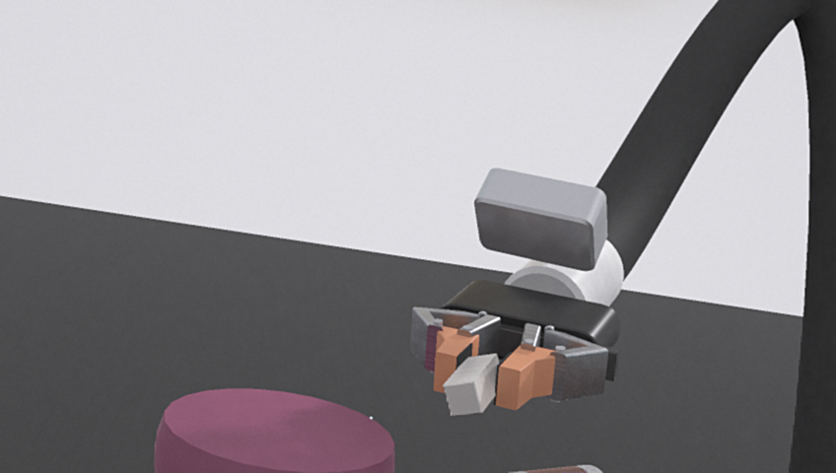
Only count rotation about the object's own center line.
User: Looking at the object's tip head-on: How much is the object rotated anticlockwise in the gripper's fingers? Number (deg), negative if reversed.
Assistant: 19
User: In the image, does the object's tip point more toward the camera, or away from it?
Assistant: toward
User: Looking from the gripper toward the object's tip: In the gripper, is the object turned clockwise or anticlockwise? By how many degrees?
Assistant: 19 degrees clockwise
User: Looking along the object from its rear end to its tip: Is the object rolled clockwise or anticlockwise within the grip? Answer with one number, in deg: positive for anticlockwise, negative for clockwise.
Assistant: -19
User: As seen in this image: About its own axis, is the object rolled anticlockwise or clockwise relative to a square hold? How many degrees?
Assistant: 19 degrees anticlockwise
